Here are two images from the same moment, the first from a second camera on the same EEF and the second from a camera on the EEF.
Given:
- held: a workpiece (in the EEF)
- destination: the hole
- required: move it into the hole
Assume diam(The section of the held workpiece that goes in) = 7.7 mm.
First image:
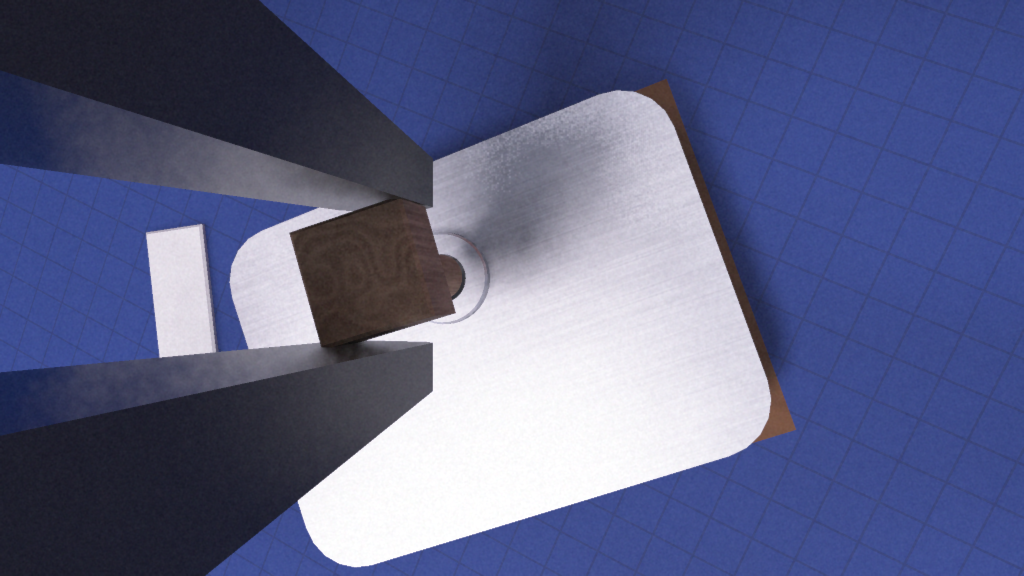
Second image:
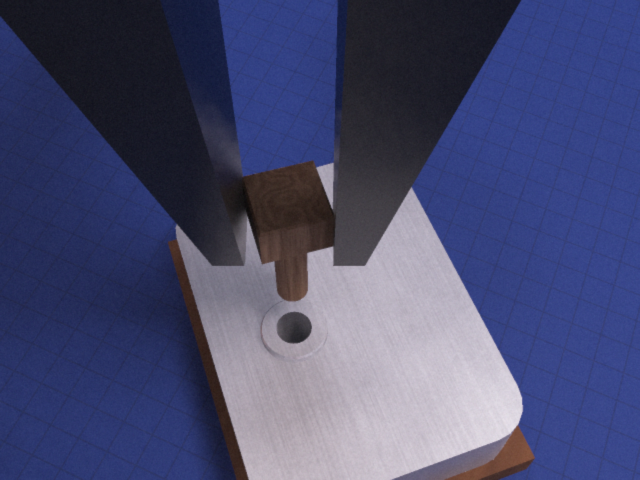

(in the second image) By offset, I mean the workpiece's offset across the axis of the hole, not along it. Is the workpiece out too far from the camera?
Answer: Yes

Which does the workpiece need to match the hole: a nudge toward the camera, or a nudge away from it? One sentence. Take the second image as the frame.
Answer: It needs a nudge toward the camera.

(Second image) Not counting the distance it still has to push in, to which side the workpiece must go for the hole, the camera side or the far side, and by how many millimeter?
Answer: To the camera side, 3.8 mm.
